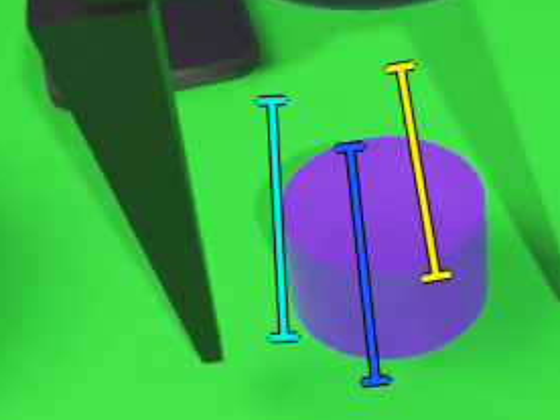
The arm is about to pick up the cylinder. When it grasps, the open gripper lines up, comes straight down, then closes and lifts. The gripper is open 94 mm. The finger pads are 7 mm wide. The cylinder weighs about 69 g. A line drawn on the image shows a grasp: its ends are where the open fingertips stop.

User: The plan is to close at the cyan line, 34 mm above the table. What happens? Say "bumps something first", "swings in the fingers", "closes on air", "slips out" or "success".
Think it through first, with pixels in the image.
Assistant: Open fingertips: (271, 100) and (284, 337)
Way in: clear.
Between the pads: nothing. They close 1 mm short of it.
Answer: closes on air
